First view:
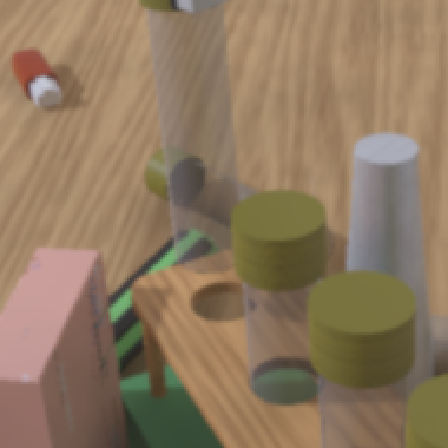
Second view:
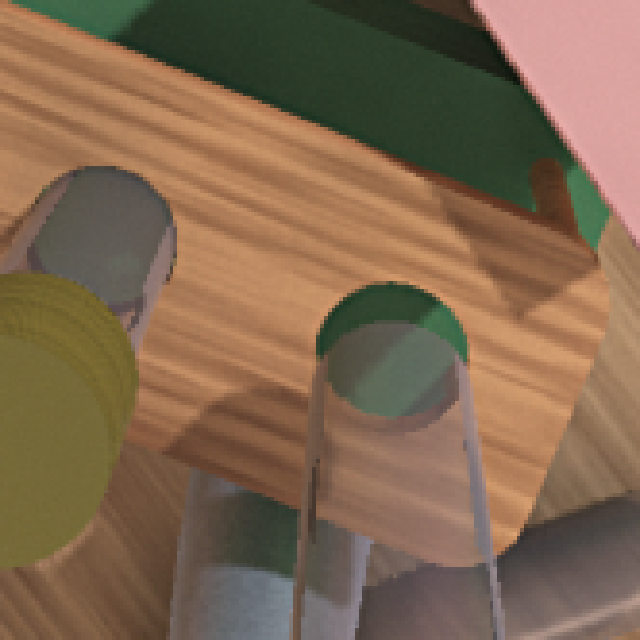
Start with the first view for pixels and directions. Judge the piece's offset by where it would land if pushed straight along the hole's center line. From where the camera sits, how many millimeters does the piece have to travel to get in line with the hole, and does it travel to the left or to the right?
2.6 mm, to the right
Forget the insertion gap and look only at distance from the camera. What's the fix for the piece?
Move it away from the camera.
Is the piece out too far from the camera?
No
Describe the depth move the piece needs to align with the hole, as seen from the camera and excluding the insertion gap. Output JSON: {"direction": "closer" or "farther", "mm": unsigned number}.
{"direction": "farther", "mm": 2.1}
